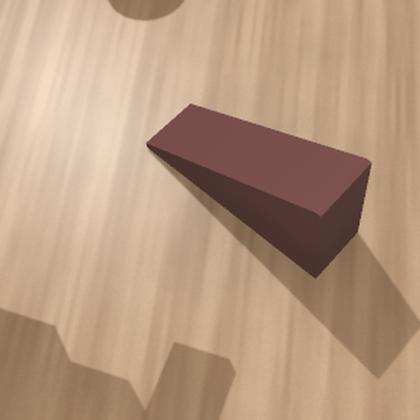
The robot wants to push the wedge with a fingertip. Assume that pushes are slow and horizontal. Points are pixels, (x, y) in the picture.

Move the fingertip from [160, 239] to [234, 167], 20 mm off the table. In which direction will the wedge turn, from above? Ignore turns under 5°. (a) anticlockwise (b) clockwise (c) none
b
